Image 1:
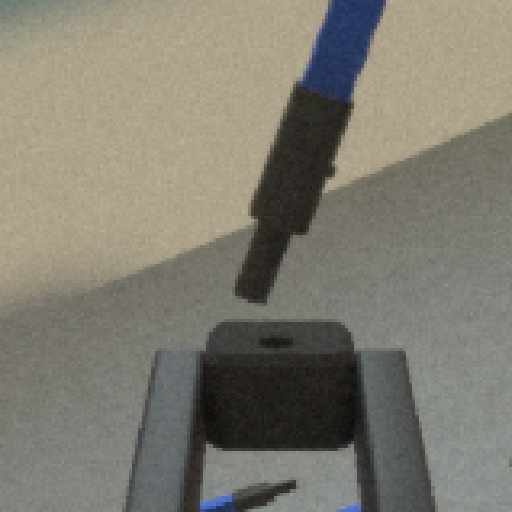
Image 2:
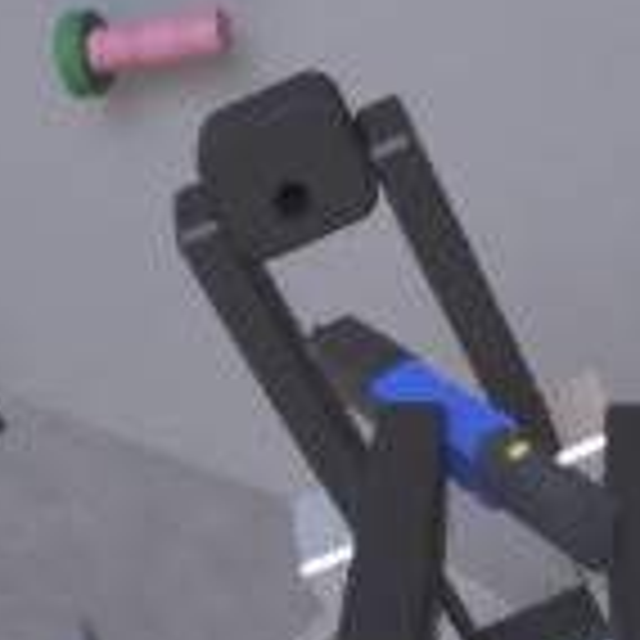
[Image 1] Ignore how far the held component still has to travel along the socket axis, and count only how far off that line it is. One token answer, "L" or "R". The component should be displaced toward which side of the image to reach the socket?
R
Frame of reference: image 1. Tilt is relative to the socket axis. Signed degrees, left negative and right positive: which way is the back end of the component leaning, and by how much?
+20°
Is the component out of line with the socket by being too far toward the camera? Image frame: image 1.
Yes
